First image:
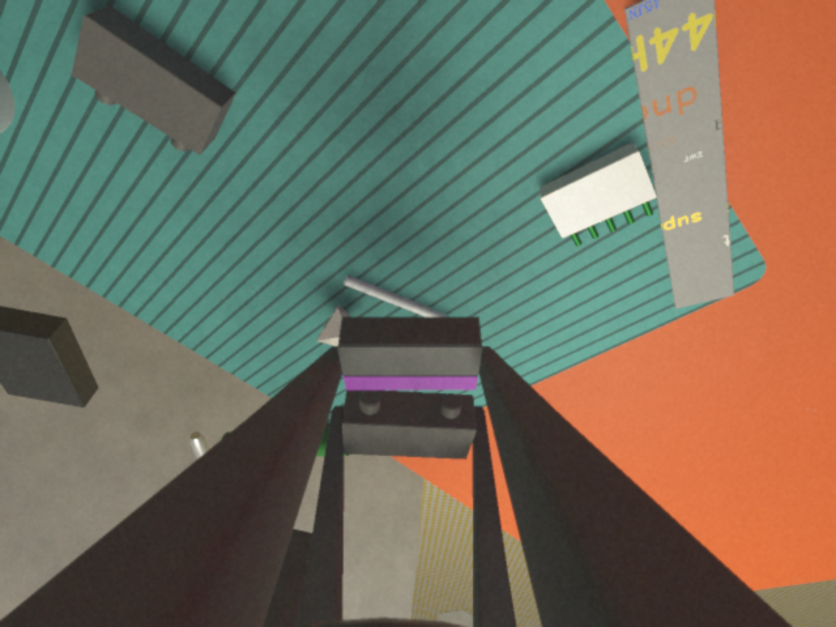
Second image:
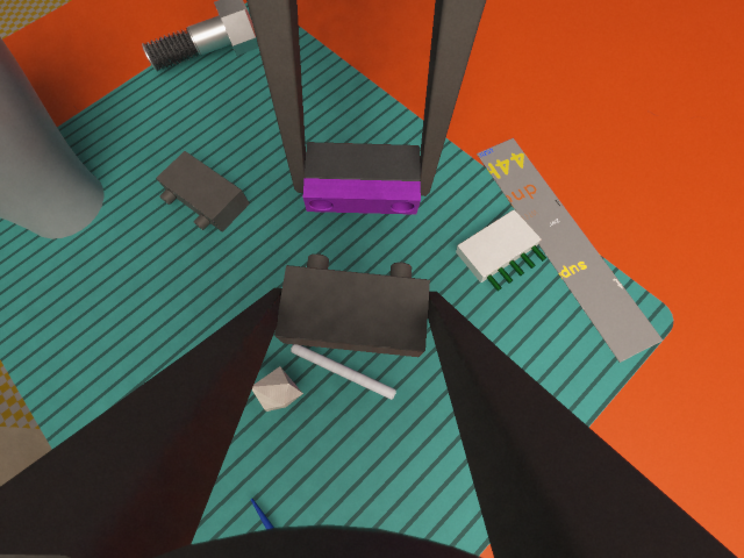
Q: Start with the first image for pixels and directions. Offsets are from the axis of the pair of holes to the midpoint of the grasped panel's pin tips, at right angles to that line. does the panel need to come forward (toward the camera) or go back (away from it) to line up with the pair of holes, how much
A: forward, 3.4 mm
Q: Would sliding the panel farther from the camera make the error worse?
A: Yes
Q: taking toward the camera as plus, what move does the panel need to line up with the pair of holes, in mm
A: +3.4 mm
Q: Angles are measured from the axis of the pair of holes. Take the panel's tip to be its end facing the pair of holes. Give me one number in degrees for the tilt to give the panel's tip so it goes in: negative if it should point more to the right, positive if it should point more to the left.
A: +4.8°
